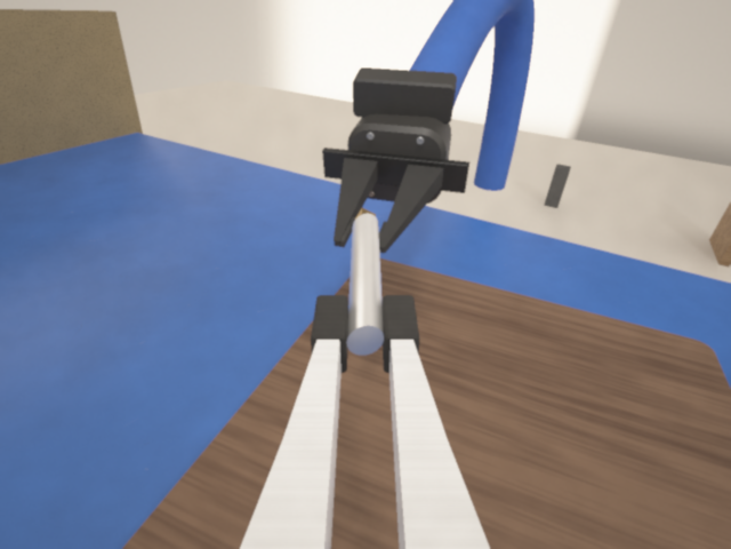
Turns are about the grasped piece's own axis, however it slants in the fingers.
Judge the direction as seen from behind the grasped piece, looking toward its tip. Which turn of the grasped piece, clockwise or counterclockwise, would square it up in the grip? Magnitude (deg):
counterclockwise, 28°
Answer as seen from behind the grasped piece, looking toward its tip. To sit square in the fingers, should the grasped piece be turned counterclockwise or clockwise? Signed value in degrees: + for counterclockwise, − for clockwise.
28
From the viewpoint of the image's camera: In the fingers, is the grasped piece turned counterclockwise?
no
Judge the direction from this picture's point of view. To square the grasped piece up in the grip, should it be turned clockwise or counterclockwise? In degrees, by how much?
counterclockwise, 28°
